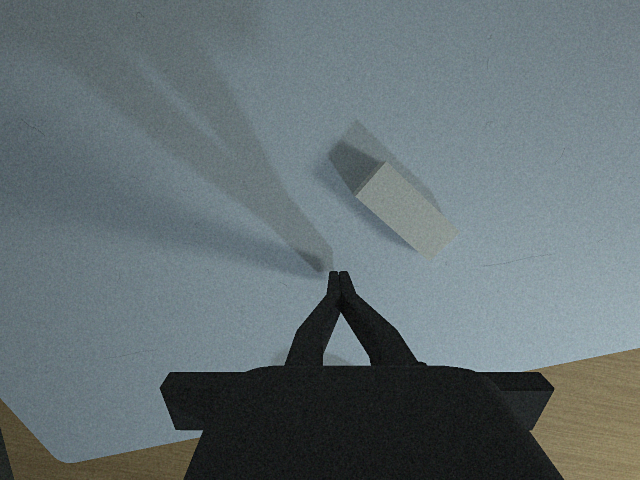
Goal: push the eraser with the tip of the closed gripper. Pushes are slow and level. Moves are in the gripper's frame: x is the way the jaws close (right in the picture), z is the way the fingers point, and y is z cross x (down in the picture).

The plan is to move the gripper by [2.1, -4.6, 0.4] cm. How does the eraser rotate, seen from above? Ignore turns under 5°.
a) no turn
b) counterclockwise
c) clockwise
c
